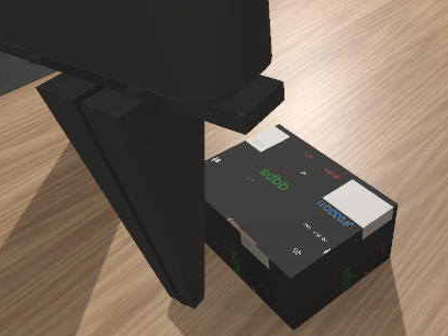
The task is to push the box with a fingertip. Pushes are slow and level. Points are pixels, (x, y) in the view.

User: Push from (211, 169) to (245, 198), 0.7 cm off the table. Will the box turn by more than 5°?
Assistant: No
